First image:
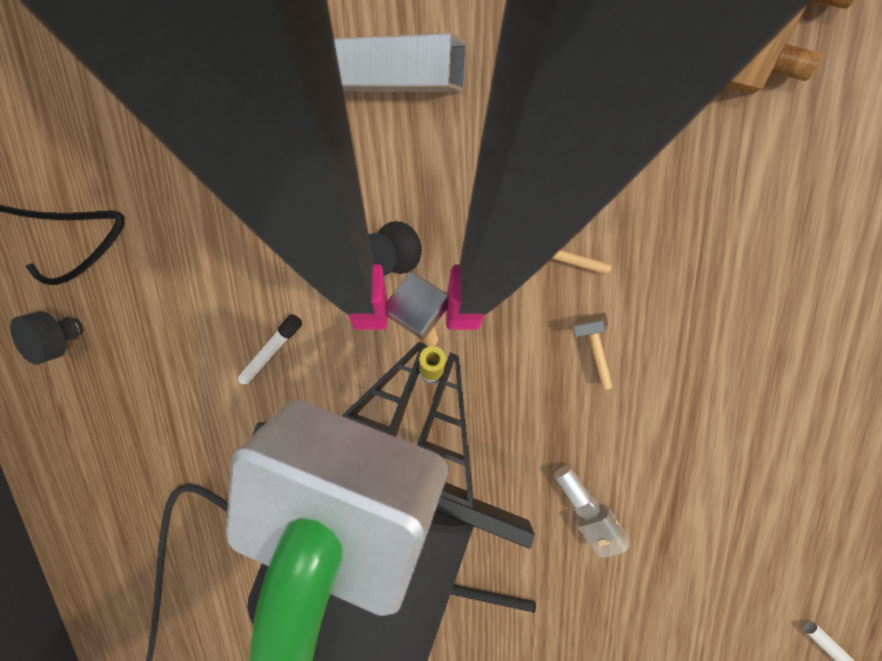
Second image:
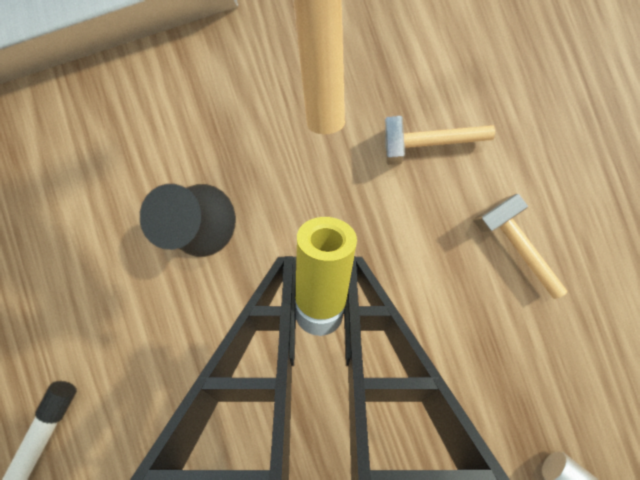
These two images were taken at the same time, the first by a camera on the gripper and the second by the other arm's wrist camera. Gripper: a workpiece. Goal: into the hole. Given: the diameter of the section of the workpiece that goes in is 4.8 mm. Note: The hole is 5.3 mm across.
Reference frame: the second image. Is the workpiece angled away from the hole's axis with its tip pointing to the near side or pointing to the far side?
far side

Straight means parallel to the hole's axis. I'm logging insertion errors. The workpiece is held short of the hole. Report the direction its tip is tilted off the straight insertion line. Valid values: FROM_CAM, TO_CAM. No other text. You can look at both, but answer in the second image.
FROM_CAM

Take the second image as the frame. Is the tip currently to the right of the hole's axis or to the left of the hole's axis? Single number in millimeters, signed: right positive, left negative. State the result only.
-1.6

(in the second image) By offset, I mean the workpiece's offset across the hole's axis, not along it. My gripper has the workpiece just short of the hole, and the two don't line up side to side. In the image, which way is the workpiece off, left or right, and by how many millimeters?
Left, 1.6 mm

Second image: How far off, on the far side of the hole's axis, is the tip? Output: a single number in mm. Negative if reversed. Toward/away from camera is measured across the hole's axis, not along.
0.7

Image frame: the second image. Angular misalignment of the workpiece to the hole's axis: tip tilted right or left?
right

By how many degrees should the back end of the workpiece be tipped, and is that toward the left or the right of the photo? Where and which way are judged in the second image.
7°, toward the right.

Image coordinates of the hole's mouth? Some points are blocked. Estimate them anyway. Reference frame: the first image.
[432, 358]

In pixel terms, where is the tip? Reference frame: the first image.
[431, 339]

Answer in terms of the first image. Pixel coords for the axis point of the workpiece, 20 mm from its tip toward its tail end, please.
[423, 320]

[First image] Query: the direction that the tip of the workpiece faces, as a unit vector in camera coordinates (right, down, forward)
[0.12, 0.29, 0.95]

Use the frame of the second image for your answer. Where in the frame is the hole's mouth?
[326, 237]

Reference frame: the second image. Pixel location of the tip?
[325, 123]

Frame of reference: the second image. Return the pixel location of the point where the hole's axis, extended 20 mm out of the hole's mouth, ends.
[337, 127]

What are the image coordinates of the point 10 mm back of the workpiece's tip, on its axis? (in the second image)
[320, 41]

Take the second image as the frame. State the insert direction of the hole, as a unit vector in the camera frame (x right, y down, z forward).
[-0.06, 0.68, 0.73]

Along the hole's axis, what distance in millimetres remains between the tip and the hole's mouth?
20.0 mm

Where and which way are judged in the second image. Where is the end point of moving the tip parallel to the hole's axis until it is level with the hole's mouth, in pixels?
[317, 233]

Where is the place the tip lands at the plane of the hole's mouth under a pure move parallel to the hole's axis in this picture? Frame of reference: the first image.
[429, 355]
